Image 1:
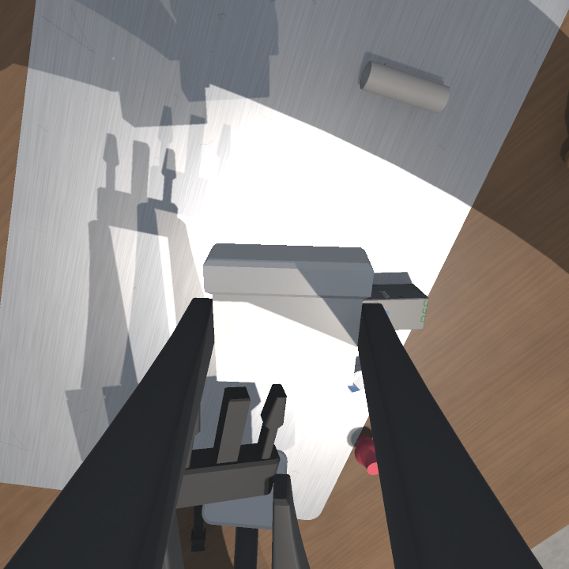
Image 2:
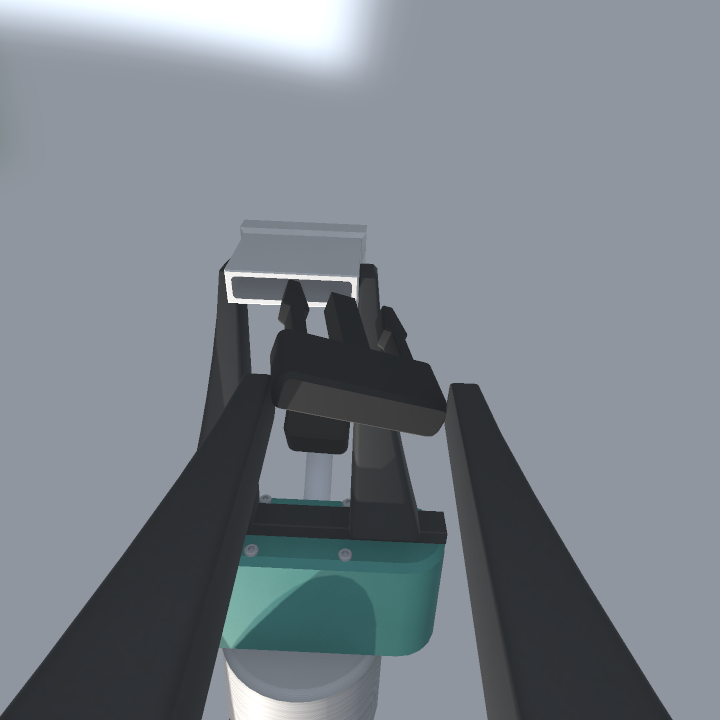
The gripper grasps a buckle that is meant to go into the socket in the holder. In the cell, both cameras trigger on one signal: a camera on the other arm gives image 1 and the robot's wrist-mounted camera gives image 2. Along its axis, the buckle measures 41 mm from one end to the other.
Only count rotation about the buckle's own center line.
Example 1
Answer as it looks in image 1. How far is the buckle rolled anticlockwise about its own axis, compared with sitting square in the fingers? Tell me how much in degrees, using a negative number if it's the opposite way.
+20
